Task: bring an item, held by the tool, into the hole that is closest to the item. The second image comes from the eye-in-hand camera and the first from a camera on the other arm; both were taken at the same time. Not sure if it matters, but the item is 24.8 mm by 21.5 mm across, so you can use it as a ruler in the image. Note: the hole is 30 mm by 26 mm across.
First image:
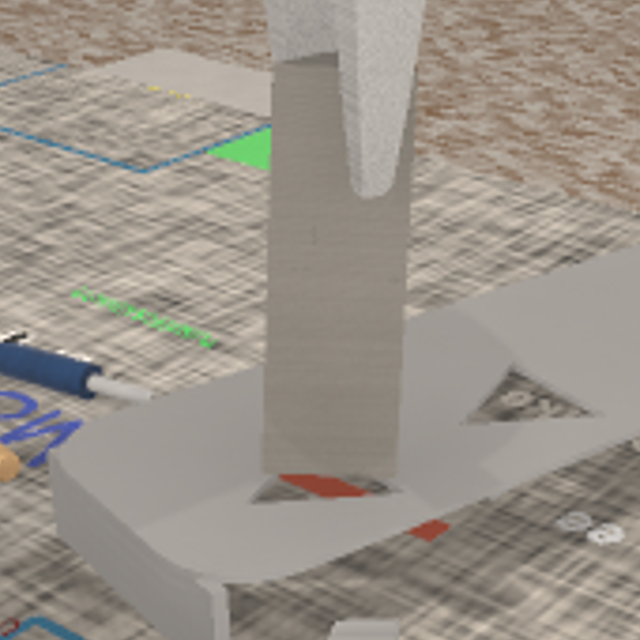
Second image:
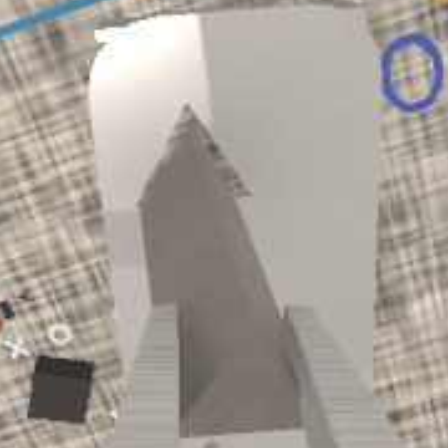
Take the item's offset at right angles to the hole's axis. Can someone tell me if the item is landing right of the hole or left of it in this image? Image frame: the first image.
It's landing right of it.

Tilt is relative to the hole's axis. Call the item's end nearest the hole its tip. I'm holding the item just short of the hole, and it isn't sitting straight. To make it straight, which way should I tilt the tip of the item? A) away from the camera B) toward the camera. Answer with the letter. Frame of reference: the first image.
A

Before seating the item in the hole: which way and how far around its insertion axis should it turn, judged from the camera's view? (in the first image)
counterclockwise 5°

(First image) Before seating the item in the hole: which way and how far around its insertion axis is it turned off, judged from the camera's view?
clockwise 5°

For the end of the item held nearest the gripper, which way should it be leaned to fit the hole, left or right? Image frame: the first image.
left

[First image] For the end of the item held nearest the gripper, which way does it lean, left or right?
right
